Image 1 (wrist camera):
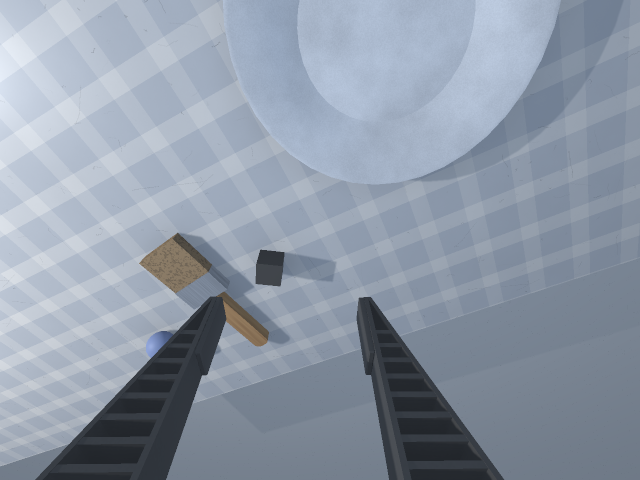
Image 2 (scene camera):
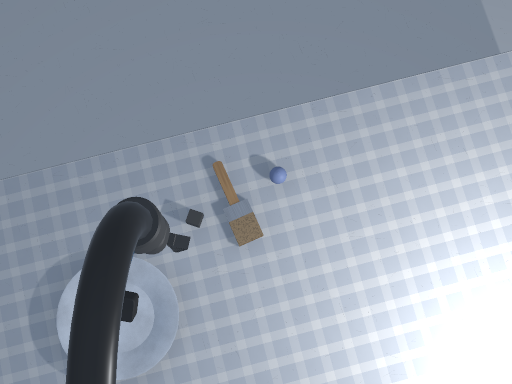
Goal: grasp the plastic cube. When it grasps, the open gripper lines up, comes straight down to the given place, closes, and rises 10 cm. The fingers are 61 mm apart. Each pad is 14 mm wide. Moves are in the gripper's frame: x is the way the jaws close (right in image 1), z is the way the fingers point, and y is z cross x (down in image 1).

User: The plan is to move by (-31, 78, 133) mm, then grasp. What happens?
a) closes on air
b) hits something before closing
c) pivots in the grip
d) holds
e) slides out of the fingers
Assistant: d
